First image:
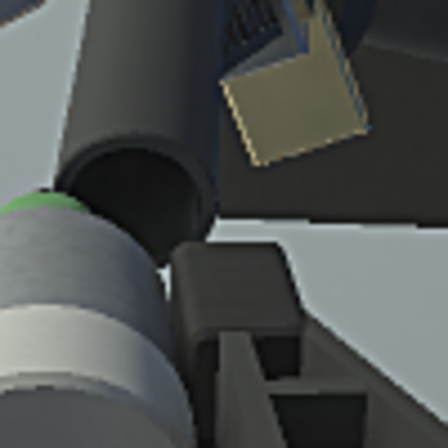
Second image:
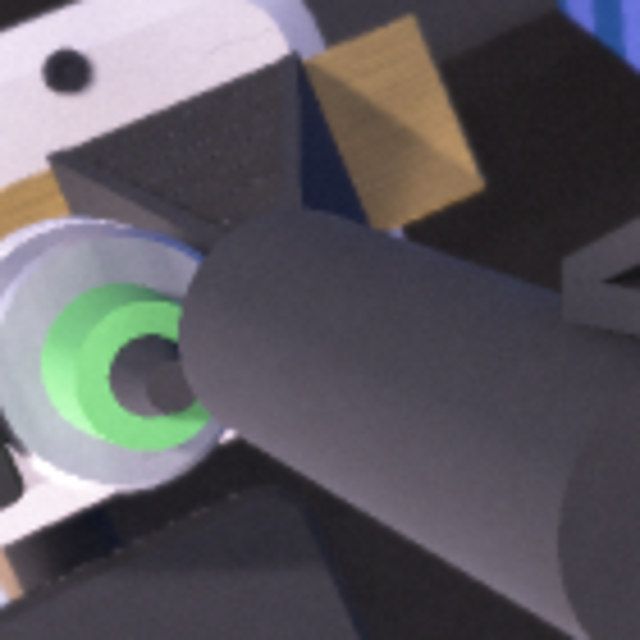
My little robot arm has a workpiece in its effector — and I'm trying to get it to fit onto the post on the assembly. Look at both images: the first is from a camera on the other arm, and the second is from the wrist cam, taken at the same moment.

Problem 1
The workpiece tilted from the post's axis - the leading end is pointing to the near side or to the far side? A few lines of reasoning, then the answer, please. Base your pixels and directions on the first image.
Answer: Leading end at (134, 205)
30 mm back along its center line: (151, 46)
If it were straight, that would be at (119, 93)
The difference has a component of 46.5 px to the near side
At about 9.35 px/mm, that's 46.5 / 9.35 = 5.0 mm
Its rear end leans asin(5.0 / 30) = 10° that way, so its leading end points to the far side
=> Far side
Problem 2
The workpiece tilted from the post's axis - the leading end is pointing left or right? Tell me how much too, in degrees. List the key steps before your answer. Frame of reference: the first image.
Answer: Leading end at (134, 205)
30 mm back along its center line: (151, 46)
If it were straight, that would be at (119, 93)
The difference has a component of 35.3 px right
At about 9.84 px/mm, that's 35.3 / 9.84 = 3.6 mm
Its rear end leans asin(3.6 / 30) = 7° that way, so its leading end points left
=> 7° left
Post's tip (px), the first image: (44, 206)
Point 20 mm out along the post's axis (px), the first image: (44, 126)
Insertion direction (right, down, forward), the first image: [0.00, 0.18, -0.98]
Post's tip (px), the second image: (173, 387)
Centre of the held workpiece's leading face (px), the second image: (290, 325)
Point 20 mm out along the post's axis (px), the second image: (237, 420)
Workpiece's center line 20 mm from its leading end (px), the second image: (430, 391)
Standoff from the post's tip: 1.8 mm
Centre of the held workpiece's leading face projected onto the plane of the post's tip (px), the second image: (284, 323)
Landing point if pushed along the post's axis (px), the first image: (135, 213)
